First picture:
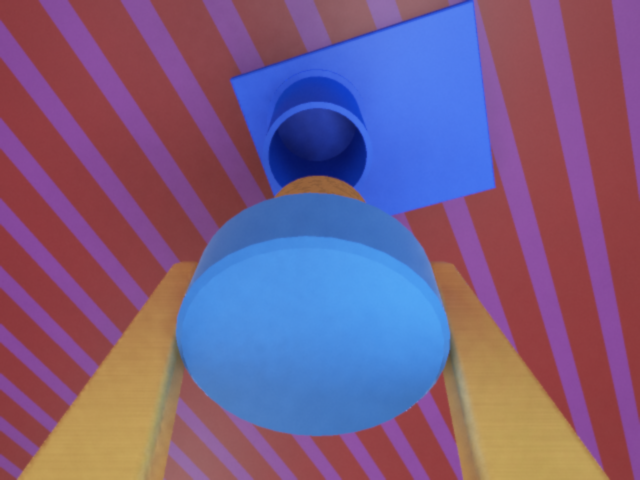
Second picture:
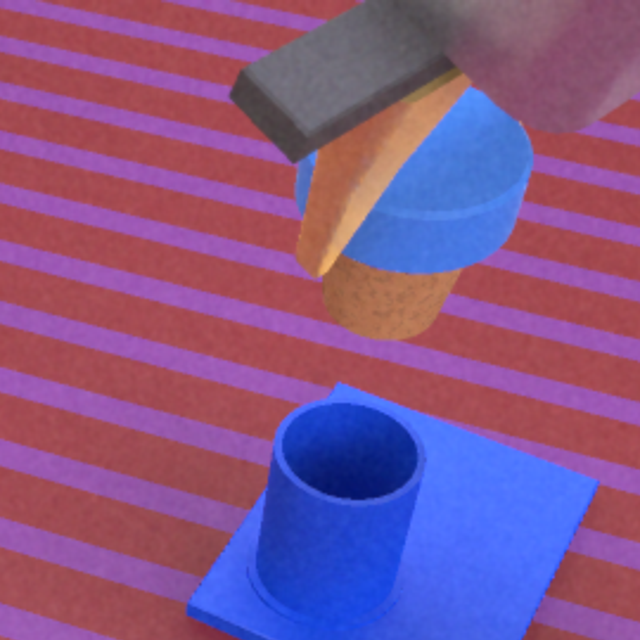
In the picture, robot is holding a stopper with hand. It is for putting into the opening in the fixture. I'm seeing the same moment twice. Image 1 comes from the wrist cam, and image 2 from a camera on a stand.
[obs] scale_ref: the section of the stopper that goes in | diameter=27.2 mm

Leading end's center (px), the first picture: x=318, y=223
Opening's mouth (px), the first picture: x=317, y=157
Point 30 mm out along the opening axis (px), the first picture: x=318, y=203
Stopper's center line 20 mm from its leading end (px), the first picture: x=315, y=283
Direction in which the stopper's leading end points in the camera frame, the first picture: [0.04, -0.54, 0.84]
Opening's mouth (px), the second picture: x=349, y=450
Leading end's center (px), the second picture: x=380, y=299
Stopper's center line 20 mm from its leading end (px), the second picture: x=400, y=215
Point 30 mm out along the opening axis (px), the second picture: x=373, y=338
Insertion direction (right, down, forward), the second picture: [0.00, 0.65, 0.76]
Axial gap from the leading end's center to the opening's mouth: 39.6 mm
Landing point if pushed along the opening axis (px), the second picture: x=349, y=450
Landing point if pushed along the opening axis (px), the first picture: x=317, y=157

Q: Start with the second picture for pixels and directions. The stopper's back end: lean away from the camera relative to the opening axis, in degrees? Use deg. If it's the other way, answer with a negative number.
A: -3

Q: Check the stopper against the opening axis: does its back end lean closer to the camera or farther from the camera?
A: Closer

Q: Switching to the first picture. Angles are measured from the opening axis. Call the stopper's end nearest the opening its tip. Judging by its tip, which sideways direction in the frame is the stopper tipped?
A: Right

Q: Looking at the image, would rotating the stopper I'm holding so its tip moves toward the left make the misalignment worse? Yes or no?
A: No
